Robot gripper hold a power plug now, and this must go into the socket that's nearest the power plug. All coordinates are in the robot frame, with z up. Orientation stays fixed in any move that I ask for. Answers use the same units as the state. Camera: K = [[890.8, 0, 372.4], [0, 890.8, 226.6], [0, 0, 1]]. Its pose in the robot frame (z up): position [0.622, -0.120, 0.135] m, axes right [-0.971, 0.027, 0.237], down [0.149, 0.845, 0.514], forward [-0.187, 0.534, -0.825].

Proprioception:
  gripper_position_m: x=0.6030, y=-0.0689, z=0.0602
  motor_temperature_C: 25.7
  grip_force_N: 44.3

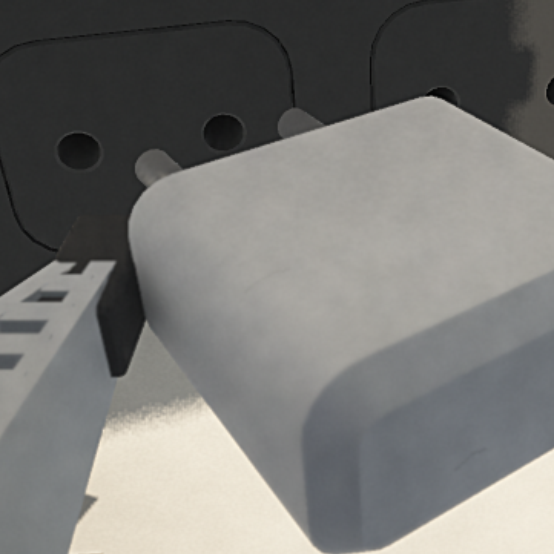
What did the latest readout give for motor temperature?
25.7 C
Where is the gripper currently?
x=0.6030, y=-0.0689, z=0.0602
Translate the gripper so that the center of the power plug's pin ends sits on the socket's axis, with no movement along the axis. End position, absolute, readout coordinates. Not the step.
x=0.6119, y=-0.0651, z=0.0602
